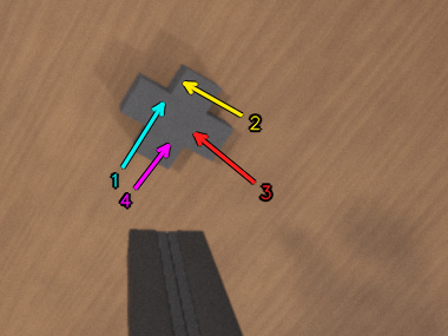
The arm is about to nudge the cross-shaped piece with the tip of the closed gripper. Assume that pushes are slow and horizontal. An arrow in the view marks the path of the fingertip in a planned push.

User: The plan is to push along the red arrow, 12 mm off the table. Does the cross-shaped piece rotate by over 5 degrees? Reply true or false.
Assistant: false
